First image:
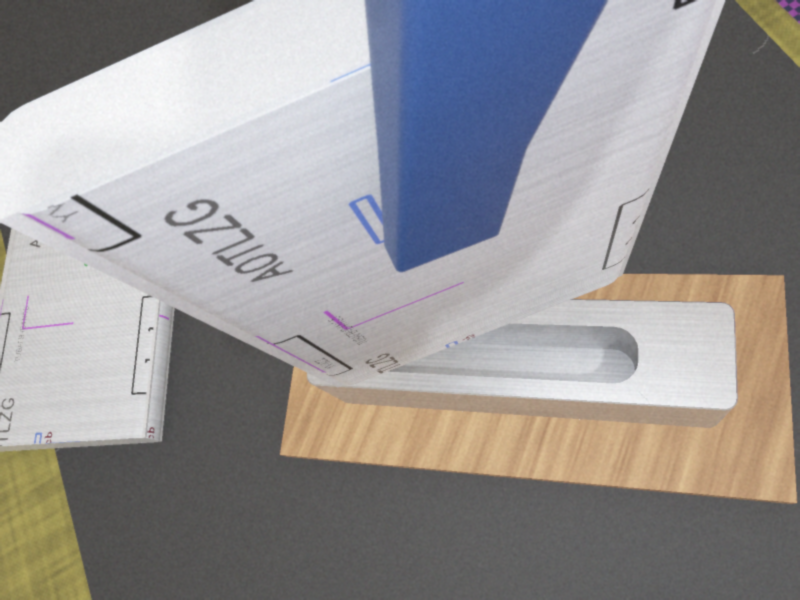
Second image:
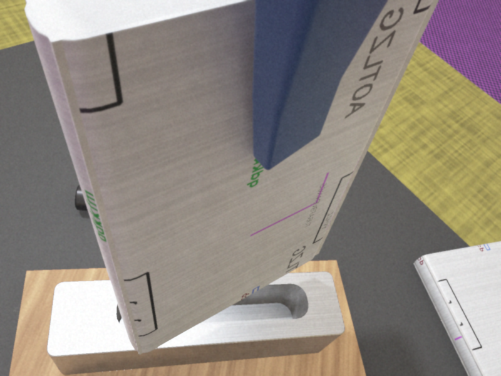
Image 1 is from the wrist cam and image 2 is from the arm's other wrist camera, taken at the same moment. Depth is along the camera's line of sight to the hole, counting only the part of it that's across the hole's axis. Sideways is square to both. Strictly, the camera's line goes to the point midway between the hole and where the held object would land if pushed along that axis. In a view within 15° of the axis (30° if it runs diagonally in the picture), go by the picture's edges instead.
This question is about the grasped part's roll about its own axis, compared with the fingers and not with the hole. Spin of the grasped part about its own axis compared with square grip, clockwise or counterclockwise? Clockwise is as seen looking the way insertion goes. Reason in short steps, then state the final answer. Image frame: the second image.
Across its bottom, its midline runs from (130, 342) to (310, 243)
Square in the fingers, that would run from (135, 351) to (304, 237)
So it's rolled about 5° clockwise
So: Clockwise
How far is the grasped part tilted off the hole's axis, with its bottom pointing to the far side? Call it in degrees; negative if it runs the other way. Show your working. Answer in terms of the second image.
If it were straight, the grasped part would be seen about 24° from end-on
It's seen about 25° from end-on
Its top leans 25 - 24 = 1° to the far side, so its bottom points to the near side
So: -1
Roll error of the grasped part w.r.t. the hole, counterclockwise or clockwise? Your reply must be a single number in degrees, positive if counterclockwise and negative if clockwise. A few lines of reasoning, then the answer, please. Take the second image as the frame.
Across its bottom, its midline runs from (130, 342) to (310, 243)
Matched to the hole, that would run from (121, 296) to (328, 280)
So it's rolled about 25° counterclockwise
So: 25
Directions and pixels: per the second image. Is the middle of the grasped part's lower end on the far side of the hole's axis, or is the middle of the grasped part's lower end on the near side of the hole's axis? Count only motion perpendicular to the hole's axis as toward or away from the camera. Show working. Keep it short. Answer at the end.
The second image: bottom at (229, 288), hole at (216, 305)
The first image: bottom at (471, 313), hole at (488, 349)
Let g be the gap along the axis, d the offset away from the second image's camera, and s the offset to the right in the second image
s ≈ 2.2 mm
In the second image it looks 7.9 mm out along the axis: 0.36 g + 0.93 d - 0.01 s = 7.9
In the first image it looks 11.1 mm out along the axis: 0.29 g - 0.47 d + 0.83 s = 11.1
Solving: g = 28.1 mm, d = -2.4 mm
So: Near side
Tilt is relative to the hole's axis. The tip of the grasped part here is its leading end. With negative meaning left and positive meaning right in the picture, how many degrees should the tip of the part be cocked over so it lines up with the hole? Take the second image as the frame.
-6°
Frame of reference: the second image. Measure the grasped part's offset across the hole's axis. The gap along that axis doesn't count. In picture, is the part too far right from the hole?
Yes
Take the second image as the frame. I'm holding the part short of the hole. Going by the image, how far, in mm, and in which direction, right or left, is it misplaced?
2.2 mm, right
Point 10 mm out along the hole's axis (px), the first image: (483, 341)
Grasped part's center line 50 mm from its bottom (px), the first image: (448, 255)
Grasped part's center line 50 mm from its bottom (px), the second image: (241, 219)
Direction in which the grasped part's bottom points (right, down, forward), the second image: [-0.11, 0.61, 0.78]
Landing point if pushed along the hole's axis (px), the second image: (219, 311)
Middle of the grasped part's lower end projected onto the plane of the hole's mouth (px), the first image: (486, 339)
